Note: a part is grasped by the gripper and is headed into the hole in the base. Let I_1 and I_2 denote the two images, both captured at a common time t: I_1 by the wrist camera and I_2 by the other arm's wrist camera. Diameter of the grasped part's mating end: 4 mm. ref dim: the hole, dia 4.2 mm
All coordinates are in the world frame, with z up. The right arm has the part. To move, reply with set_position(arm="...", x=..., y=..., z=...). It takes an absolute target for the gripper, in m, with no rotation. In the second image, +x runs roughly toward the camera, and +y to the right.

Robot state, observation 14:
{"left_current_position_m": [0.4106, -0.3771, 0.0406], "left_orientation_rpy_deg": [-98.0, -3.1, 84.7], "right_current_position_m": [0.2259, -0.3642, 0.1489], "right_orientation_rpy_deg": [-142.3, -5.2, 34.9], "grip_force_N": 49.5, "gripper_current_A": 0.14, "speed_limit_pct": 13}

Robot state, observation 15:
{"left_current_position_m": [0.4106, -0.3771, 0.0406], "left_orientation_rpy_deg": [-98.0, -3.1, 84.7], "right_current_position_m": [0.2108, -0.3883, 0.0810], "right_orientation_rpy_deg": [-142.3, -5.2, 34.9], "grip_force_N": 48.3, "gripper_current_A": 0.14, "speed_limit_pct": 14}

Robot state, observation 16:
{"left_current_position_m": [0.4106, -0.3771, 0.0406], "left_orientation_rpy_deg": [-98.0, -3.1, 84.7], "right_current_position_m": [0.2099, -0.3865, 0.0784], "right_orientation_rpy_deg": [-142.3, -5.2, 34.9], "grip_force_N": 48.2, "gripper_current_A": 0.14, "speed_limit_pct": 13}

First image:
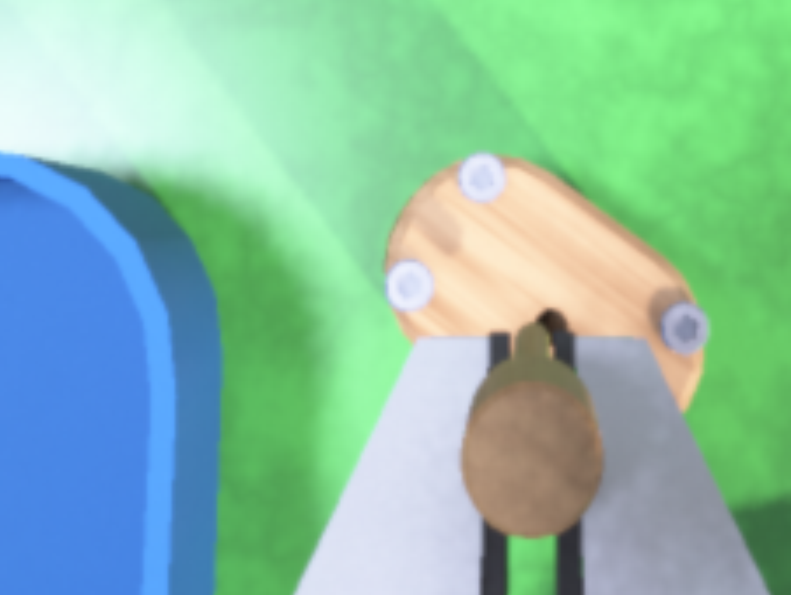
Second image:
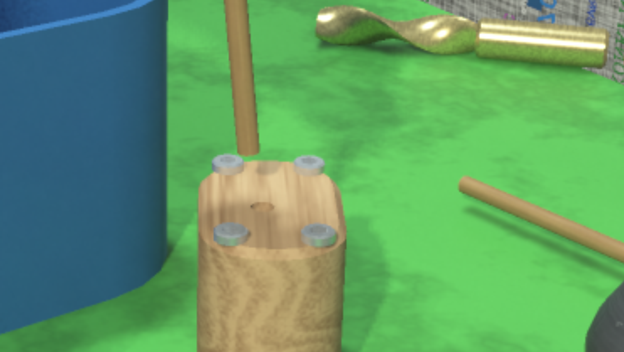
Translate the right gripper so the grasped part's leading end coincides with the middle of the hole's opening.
set_position(arm="right", x=0.2120, y=-0.3839, z=0.0688)
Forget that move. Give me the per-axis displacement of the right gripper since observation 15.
[-0.0009, 0.0018, -0.0026]
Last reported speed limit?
13%
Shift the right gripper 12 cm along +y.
set_position(arm="right", x=0.2099, y=-0.2665, z=0.0784)
